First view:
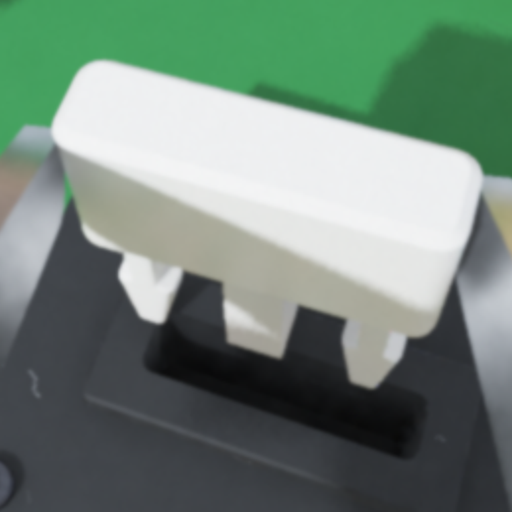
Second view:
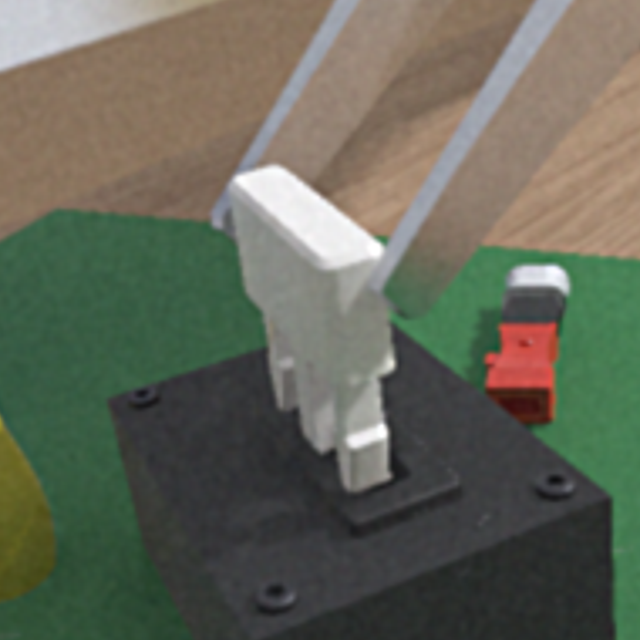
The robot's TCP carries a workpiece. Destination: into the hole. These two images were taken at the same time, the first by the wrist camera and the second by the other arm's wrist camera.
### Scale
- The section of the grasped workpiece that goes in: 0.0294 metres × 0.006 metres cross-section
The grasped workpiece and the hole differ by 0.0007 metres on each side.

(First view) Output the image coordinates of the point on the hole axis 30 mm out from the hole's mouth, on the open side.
(311, 268)
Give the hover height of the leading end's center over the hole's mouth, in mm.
3 mm
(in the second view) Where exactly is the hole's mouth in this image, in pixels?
(346, 436)
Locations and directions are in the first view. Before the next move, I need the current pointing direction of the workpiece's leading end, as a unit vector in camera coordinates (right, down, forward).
[0.04, 0.52, 0.85]
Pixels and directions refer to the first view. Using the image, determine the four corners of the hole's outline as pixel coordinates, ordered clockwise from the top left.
(162, 307), (432, 397), (415, 464), (138, 368)
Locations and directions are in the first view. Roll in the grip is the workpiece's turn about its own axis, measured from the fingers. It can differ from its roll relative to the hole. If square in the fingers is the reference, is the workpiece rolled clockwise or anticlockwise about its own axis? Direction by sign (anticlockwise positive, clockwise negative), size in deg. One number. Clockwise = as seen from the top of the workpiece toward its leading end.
-13
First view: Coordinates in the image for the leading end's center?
(262, 326)
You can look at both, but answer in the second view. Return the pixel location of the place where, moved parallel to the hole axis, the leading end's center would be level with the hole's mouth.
(333, 456)
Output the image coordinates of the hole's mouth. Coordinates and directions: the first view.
(284, 382)
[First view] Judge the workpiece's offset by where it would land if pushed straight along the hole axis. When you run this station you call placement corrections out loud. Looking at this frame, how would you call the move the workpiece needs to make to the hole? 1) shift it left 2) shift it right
2
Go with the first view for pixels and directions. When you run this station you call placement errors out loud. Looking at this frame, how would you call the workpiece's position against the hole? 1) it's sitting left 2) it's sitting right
1
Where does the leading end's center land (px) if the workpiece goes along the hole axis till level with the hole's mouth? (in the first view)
(261, 337)
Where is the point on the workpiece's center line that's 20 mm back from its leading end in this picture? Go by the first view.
(262, 242)
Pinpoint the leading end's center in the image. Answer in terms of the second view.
(330, 438)
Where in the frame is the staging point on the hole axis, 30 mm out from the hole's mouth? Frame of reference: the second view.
(319, 255)
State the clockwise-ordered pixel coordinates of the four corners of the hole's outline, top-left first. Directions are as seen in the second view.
(285, 401), (327, 387), (415, 475), (368, 493)
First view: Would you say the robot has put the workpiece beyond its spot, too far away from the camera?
Yes
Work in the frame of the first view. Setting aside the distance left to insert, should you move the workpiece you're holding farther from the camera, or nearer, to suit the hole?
Nearer
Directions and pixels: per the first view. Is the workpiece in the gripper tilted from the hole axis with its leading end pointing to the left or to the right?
right
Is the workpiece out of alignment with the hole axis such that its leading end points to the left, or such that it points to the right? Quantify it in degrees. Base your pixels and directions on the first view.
right, 3°
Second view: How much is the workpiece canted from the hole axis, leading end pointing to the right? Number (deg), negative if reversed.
-1
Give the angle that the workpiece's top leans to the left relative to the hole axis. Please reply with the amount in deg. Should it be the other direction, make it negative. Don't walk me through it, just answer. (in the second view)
-1
